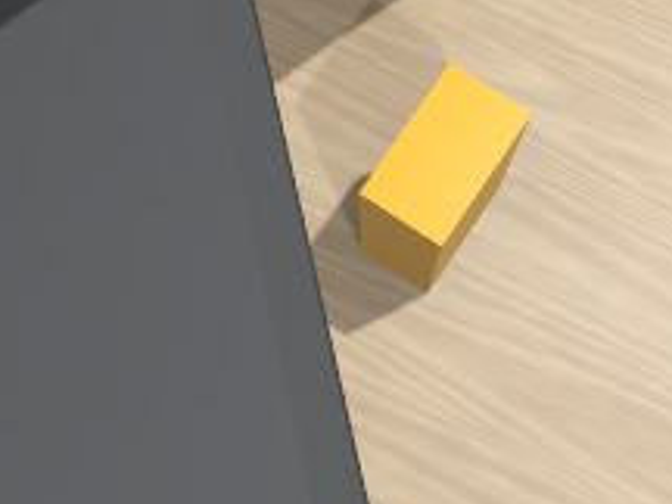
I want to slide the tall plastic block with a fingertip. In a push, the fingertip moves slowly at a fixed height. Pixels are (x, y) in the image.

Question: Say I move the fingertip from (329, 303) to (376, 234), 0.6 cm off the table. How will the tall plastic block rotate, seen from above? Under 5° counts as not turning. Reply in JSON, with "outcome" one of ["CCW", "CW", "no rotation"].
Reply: {"outcome": "CW"}
